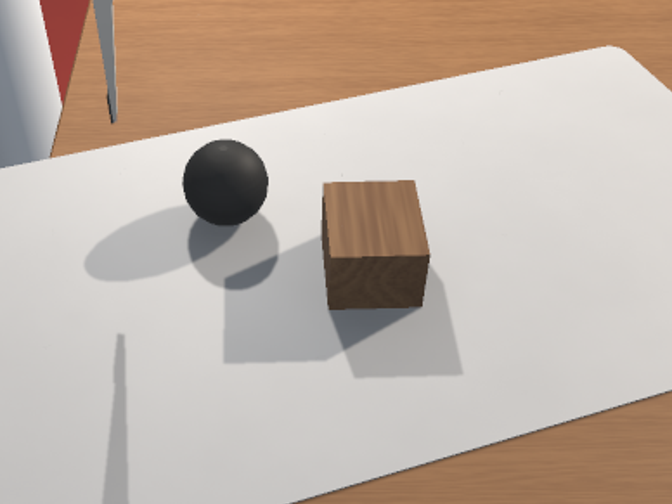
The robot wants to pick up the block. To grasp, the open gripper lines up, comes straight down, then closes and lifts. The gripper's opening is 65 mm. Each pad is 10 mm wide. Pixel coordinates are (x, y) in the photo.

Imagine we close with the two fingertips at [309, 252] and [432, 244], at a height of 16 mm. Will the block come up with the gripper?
Yes.
